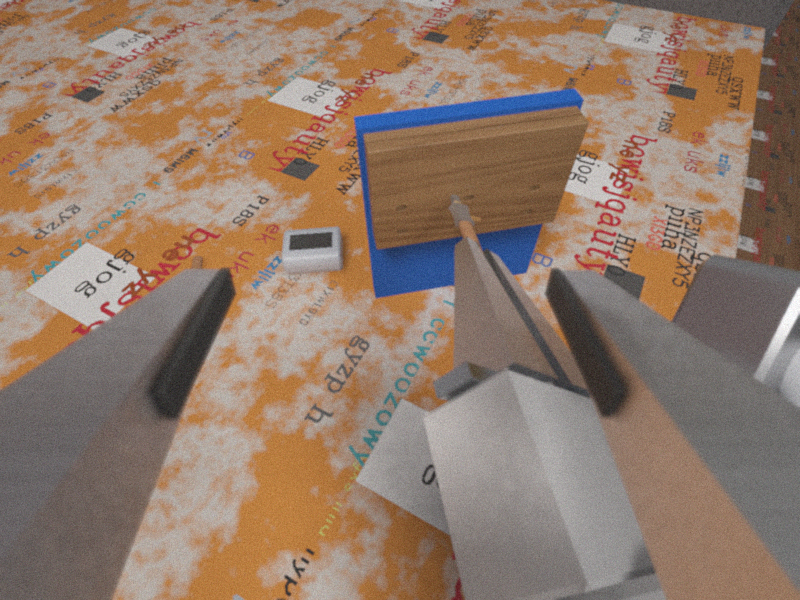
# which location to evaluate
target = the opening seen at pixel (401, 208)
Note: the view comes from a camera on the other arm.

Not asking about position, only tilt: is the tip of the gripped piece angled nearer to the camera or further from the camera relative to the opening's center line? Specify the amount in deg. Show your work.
If it were straight, the gripped piece would be seen about 44° from end-on
It's seen about 45° from end-on
Its tail end leans 45 - 44 = 1° further from the camera, so its tip points nearer to the camera
Answer: 1° nearer

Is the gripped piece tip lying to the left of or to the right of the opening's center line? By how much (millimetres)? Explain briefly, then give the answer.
Tip at [454, 196], opening at [401, 208]
Gap along the axis ≈ 1.2 mm
Pushed straight in, it lands at [453, 195]
Its miss has a component of 53.4 px to the right
Scale that way ≈ 1.97 px/mm
Offset = 53.4 / 1.97 = 27.1 mm
Answer: 27.1 mm right
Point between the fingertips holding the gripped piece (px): [476, 249]
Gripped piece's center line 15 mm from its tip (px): [462, 217]
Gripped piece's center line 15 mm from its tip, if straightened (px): [462, 216]
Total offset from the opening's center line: 27.4 mm
